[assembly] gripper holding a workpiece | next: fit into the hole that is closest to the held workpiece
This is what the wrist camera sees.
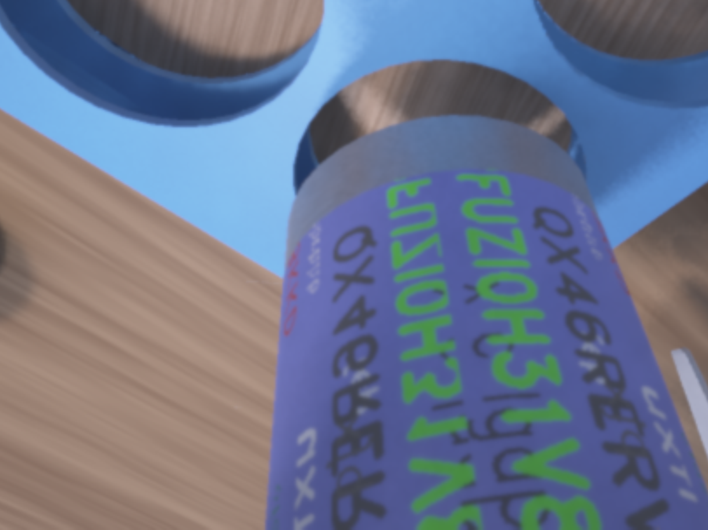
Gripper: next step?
Tilt the workpiece's back end 7° left and 8° closer to the camera, pivoting on its leading end. Then slide it straight in.
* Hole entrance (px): [439, 190]
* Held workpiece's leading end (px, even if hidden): [439, 223]
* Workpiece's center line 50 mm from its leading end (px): [479, 483]
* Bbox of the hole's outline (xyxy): [293, 59, 586, 294]
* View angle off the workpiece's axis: 49°
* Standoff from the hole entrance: 11.9 mm
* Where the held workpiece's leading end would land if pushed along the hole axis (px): [440, 187]
